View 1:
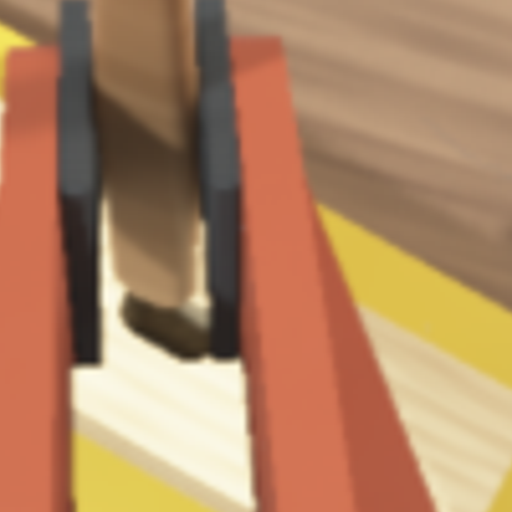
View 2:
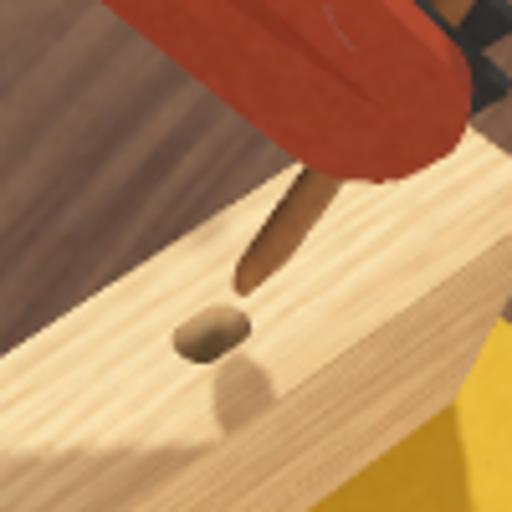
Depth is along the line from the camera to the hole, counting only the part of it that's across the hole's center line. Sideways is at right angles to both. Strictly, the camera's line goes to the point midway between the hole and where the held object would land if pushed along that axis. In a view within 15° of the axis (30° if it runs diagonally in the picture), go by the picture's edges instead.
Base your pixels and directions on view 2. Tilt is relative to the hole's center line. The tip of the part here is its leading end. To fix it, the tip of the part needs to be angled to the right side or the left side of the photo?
It needs to be angled to the right side.
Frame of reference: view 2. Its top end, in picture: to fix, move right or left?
left
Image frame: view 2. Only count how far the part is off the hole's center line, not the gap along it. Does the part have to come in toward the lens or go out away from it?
in
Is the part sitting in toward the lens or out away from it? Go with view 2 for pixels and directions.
out
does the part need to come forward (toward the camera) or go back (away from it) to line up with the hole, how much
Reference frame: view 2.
forward, 1.7 mm
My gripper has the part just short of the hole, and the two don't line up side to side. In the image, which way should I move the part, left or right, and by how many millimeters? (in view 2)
Left, 1.7 mm
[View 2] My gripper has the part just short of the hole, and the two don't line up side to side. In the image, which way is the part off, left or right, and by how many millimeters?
Right, 1.7 mm
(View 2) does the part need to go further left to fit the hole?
yes
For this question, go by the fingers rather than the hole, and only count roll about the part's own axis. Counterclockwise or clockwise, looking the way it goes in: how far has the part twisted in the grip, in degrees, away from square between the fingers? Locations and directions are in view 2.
clockwise, 26 degrees
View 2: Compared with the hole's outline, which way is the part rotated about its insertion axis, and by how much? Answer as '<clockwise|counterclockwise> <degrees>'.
counterclockwise 6
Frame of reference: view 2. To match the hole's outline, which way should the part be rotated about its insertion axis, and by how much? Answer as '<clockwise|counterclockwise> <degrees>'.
clockwise 6
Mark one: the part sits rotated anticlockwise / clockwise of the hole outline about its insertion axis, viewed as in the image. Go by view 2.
anticlockwise
